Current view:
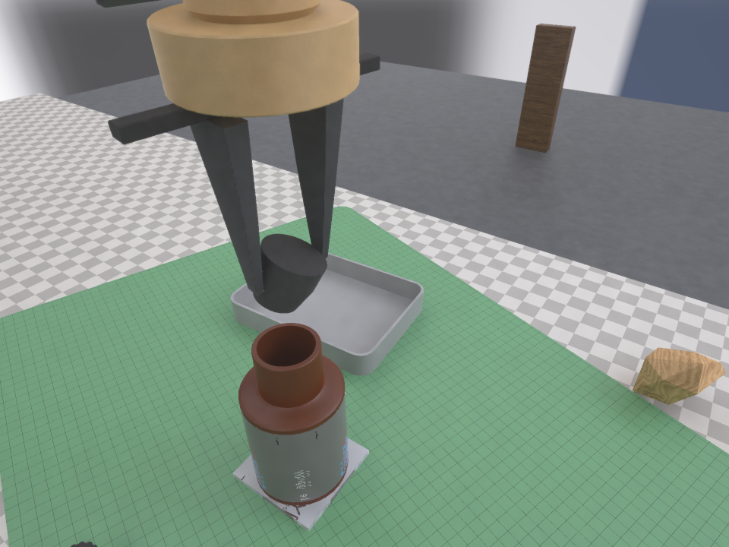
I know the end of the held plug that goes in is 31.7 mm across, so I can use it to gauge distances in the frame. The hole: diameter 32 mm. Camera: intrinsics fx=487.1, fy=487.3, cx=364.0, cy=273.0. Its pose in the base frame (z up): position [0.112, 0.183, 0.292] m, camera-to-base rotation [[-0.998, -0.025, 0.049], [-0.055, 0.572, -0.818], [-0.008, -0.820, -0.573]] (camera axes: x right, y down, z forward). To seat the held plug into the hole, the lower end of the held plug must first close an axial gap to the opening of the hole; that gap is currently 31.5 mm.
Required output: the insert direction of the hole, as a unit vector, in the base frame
[0.00, 0.00, -1.00]
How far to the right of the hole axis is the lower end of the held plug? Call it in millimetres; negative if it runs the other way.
-2.0
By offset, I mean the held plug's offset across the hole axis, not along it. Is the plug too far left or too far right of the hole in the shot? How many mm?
Left, 2.0 mm
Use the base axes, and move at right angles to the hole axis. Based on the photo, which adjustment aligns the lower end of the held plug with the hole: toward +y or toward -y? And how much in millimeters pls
+y, 1.4 mm
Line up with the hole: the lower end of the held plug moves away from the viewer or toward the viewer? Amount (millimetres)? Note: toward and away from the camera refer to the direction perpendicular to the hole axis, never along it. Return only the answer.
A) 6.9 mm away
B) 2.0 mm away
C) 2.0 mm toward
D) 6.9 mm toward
C
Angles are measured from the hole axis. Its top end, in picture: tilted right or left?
right
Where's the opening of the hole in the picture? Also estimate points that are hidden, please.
[286, 345]
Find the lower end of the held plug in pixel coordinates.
[275, 297]
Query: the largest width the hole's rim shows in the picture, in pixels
60 px
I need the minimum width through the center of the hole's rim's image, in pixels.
40 px
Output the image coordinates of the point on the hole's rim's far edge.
[283, 326]
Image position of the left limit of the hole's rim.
[256, 349]
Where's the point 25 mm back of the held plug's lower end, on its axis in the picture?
[292, 258]
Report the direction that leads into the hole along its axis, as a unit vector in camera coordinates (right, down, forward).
[0.01, 0.82, 0.57]
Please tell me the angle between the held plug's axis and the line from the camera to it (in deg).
55°
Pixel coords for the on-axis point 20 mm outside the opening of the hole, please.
[282, 316]
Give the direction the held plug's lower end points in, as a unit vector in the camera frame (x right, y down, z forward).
[-0.42, 0.78, 0.47]
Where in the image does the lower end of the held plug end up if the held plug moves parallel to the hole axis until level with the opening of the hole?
[282, 343]
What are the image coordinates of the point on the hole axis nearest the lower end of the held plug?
[280, 299]
